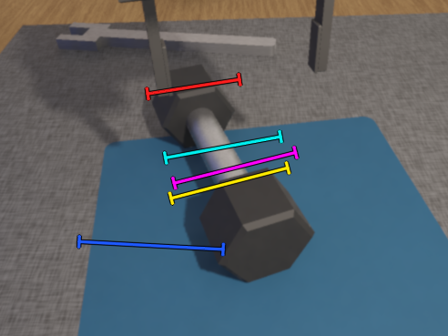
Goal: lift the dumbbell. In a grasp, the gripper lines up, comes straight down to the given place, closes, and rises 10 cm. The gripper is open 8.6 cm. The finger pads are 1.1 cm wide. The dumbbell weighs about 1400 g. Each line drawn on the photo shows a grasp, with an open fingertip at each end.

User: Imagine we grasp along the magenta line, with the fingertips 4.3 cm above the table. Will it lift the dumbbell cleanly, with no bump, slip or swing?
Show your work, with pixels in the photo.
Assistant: Open fingertips: (174, 183) and (295, 152)
Way in: clear.
Between the pads: nothing. They close 0.4 cm short of it.
Answer: No.
